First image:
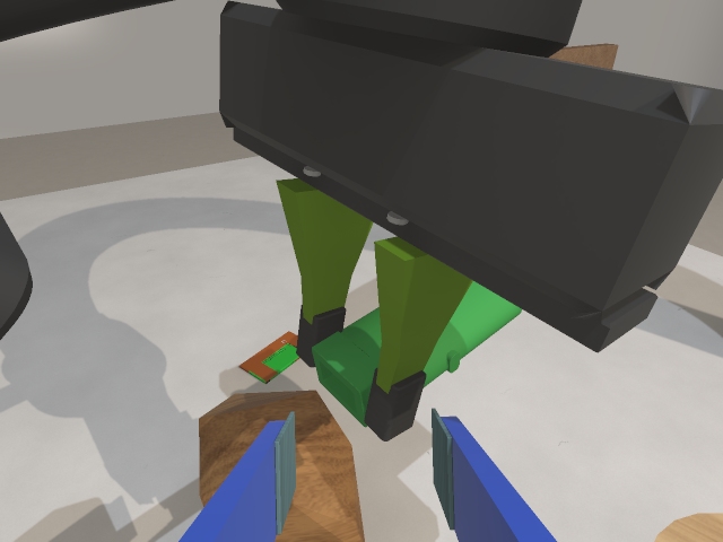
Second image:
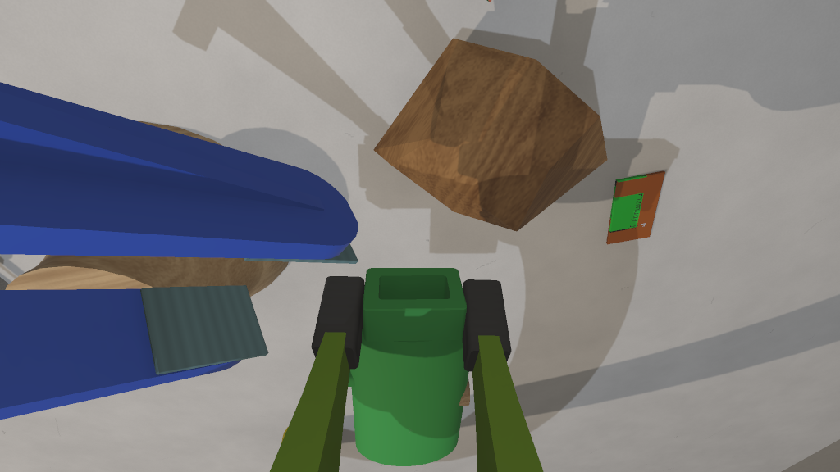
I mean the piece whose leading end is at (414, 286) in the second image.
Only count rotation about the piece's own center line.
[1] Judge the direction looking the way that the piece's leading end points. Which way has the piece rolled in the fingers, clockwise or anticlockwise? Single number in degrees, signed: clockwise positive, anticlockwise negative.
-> 4
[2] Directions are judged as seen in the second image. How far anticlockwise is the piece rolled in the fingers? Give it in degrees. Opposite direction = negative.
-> 4
